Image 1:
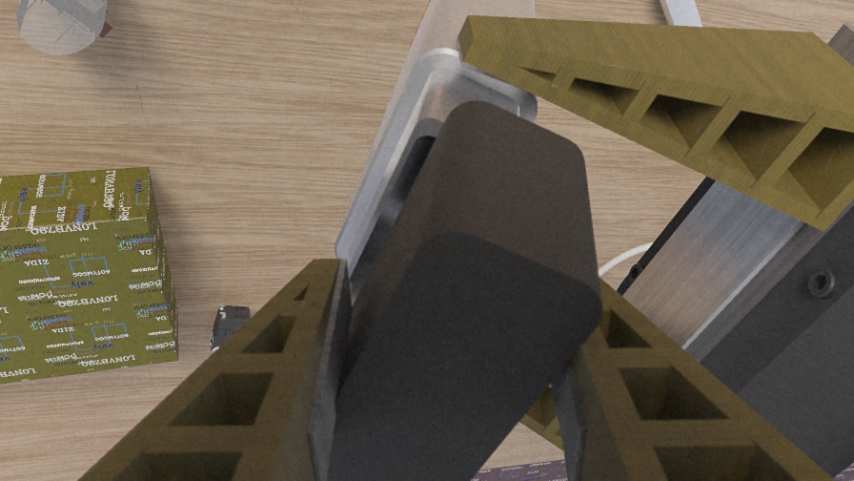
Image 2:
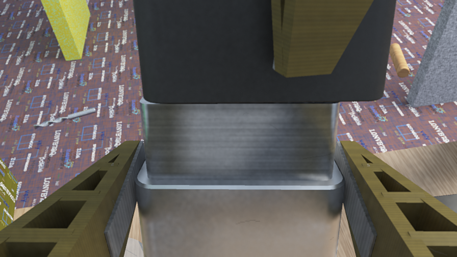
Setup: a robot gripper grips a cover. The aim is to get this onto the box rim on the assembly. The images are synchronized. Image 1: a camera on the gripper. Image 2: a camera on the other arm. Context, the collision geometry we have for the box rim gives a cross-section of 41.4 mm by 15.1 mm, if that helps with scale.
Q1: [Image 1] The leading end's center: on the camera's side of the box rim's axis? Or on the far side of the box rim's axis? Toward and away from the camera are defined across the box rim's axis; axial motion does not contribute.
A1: camera's side

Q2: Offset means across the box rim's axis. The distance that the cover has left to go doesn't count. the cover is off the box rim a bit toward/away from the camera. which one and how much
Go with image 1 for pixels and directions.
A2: toward, 3 mm

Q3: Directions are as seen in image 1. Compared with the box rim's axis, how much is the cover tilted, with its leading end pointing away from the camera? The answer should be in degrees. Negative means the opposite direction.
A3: -0.5

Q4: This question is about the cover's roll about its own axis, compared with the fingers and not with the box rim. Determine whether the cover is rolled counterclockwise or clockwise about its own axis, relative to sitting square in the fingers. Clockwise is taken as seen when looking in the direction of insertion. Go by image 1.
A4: clockwise

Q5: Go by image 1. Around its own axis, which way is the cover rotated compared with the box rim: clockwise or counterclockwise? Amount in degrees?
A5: 0.0 degrees
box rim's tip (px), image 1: [413, 248]
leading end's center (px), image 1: [454, 249]
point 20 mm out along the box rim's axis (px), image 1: [392, 341]
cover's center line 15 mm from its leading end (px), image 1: [443, 320]
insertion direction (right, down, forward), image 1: [0.12, -0.57, 0.81]
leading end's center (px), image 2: [260, 88]
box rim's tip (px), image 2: [239, 93]
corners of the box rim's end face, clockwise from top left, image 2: [152, 84], [326, 83], [342, 103], [137, 104]
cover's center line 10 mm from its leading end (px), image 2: [260, 39]
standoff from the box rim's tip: 2 mm
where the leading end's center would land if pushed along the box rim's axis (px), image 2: [260, 100]
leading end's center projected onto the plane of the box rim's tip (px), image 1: [455, 240]
